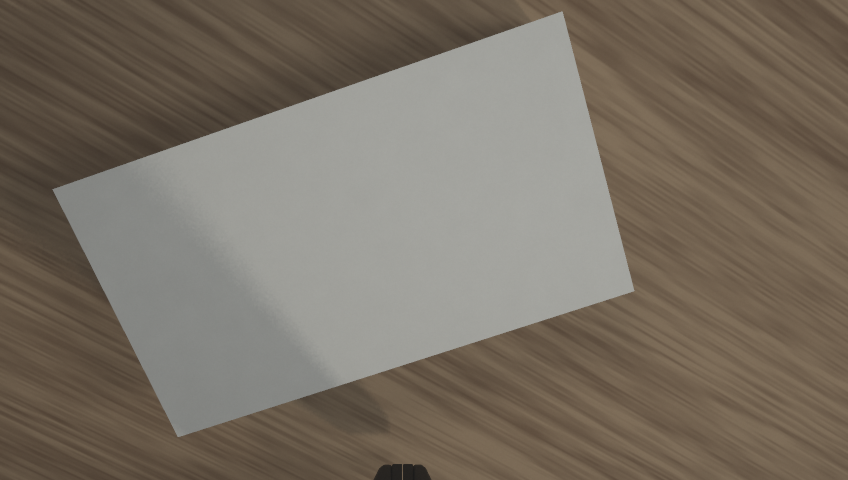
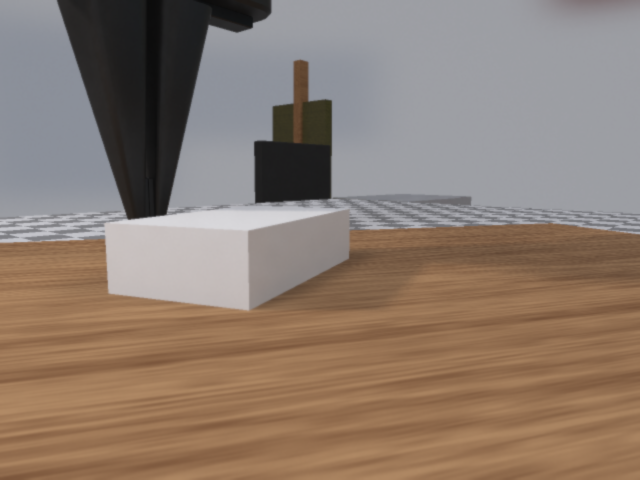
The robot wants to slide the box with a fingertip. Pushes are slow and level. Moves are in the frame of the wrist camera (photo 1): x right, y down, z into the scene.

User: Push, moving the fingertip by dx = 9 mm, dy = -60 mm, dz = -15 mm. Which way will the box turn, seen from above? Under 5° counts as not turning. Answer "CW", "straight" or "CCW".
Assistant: CCW
